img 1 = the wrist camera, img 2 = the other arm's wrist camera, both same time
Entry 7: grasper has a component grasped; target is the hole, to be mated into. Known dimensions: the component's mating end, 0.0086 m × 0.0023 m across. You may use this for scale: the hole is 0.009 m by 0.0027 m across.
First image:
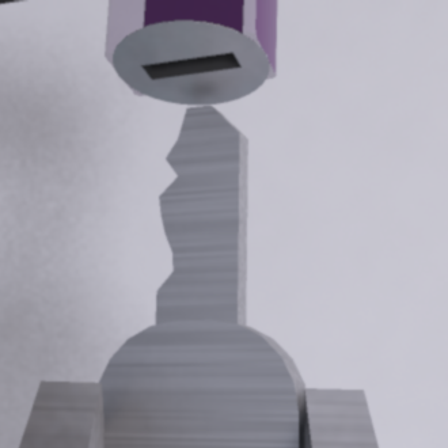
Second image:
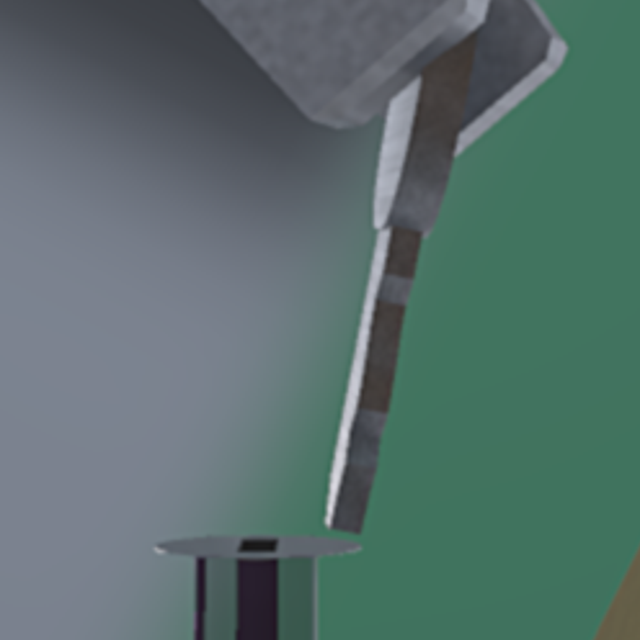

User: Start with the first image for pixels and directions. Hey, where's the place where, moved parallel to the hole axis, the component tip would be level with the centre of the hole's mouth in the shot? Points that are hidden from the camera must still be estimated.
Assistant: [204, 98]
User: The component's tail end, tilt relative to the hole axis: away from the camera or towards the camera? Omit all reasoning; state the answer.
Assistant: Away
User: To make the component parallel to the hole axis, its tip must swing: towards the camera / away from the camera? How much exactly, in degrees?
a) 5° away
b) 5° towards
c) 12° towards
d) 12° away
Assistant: d
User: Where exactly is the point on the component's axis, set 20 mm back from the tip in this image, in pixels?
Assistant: [200, 313]
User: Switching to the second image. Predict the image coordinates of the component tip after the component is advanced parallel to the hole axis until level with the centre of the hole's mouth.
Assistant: [343, 547]
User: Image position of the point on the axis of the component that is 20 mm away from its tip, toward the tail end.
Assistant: [397, 245]
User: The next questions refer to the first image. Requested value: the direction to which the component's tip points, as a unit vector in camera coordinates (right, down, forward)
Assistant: [0.01, -1.00, 0.09]
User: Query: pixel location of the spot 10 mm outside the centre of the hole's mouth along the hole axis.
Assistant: [186, 164]
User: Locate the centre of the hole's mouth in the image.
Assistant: [191, 66]
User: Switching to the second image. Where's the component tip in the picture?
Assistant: [343, 529]
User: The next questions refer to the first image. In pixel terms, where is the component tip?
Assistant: [203, 109]
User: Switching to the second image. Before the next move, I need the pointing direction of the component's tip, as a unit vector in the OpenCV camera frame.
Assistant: [-0.20, 0.96, -0.18]
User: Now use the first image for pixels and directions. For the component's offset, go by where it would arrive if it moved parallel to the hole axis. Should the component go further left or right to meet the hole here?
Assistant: left
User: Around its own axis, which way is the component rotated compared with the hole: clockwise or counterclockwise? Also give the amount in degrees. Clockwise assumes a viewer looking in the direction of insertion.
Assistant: 4° counterclockwise
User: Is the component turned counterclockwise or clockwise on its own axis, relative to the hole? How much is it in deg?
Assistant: 4° counterclockwise
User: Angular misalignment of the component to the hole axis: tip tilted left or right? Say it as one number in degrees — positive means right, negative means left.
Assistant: -2
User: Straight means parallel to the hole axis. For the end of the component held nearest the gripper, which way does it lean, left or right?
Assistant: right
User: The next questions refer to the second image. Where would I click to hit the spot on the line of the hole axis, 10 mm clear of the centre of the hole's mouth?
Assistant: [259, 399]
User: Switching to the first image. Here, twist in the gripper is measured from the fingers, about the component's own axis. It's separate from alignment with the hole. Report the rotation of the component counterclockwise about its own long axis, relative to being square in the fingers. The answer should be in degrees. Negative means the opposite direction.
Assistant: 23
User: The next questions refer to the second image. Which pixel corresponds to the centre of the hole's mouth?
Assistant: [258, 546]
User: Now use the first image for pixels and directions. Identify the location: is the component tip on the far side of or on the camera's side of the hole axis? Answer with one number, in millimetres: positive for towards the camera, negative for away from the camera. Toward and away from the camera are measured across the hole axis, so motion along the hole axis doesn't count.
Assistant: -5.9
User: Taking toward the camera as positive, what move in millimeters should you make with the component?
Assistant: 5.9 mm
